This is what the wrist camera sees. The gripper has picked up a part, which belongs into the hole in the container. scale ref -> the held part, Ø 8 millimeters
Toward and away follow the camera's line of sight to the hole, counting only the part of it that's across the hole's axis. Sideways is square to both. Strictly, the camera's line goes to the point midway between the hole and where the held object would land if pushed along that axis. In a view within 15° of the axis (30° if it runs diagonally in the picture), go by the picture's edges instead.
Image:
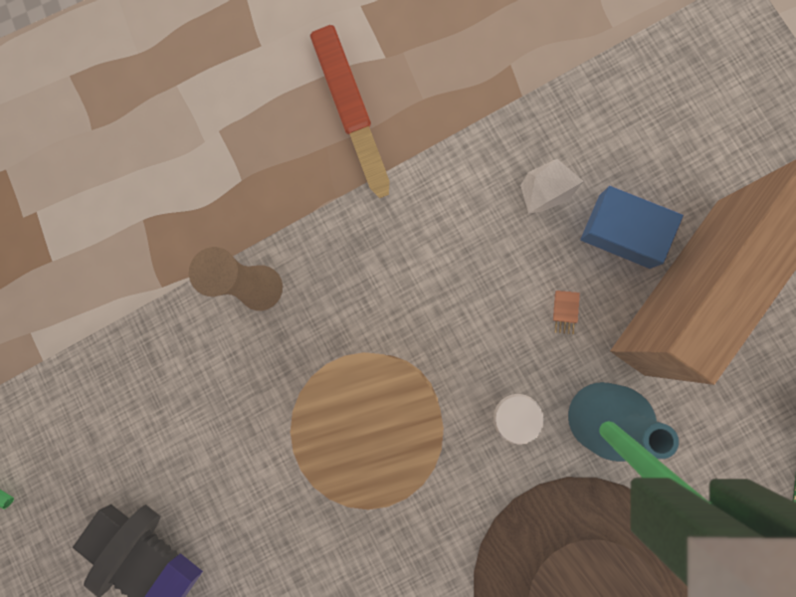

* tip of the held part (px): (609, 430)
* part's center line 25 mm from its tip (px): (624, 444)
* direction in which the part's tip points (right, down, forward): [0.15, 0.02, 0.99]
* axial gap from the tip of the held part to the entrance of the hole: 1.6 mm
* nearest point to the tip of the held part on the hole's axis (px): (662, 441)
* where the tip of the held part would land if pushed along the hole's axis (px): (607, 430)
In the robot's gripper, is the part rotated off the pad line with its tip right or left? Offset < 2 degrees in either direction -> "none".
right
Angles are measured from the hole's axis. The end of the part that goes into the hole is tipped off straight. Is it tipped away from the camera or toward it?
away
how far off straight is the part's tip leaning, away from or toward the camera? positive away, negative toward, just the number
+2°
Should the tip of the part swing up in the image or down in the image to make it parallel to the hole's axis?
down
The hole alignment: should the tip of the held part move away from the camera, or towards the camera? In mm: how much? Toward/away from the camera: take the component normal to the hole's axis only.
22.4 mm away
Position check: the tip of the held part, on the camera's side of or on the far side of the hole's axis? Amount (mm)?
22.4 mm to the camera's side
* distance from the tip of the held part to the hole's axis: 22.9 mm
